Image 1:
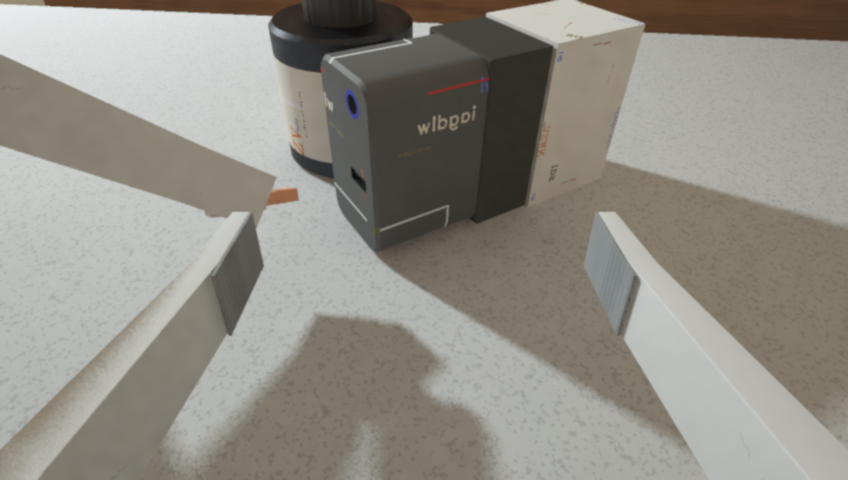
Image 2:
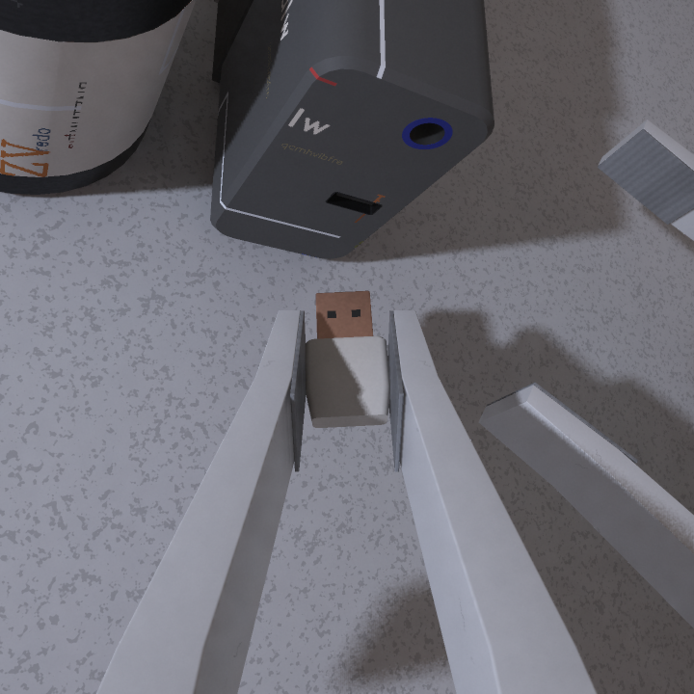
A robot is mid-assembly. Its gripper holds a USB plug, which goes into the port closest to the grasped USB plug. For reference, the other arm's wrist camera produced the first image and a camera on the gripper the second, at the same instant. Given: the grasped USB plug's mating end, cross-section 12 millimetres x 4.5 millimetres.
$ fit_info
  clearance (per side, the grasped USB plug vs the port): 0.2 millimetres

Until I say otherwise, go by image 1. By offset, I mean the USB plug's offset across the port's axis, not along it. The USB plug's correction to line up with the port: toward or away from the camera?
Toward
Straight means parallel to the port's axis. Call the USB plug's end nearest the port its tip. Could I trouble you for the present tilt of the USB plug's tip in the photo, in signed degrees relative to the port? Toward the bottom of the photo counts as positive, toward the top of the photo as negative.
+8°
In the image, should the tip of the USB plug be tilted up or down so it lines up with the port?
up
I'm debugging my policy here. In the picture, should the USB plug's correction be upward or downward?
Downward
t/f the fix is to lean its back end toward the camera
false
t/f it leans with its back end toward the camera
true
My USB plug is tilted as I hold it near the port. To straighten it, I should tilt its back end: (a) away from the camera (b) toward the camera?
a
